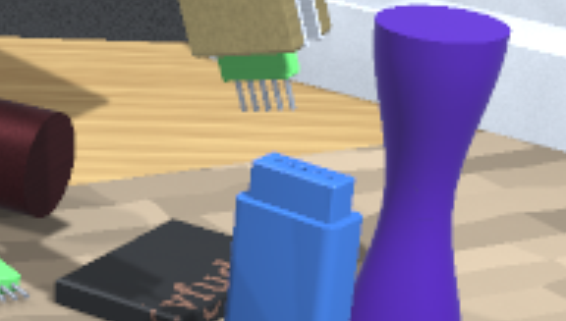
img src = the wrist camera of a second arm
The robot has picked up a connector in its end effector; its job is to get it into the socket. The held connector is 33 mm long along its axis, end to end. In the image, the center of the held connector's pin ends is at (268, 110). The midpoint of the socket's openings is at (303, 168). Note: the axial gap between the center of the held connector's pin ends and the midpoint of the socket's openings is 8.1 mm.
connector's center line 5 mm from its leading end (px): (262, 82)
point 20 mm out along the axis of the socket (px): (315, 54)
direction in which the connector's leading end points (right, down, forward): [0.26, 0.92, 0.31]
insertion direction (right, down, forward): [-0.05, 0.92, 0.40]
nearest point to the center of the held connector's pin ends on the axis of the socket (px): (308, 122)
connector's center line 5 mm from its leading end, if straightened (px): (271, 82)

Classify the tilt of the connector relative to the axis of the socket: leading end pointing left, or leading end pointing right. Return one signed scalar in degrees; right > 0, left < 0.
18

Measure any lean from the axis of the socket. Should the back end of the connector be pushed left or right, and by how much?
Right, 18°

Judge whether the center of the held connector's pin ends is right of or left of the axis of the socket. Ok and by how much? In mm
left, 7 mm

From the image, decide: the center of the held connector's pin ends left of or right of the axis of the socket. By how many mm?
left, 7 mm

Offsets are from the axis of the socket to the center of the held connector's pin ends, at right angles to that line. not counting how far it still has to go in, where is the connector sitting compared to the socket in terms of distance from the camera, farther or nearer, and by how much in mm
farther, 5 mm

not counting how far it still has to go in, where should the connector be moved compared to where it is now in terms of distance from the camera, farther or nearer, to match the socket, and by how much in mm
nearer, 5 mm
